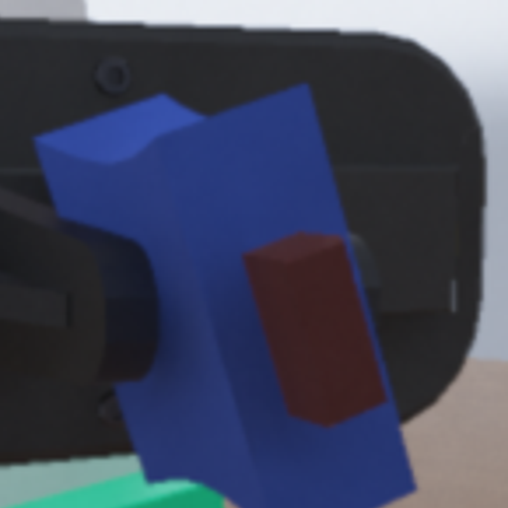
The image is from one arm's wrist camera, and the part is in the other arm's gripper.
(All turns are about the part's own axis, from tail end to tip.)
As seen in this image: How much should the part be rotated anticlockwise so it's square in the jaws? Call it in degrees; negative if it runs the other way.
-17.9
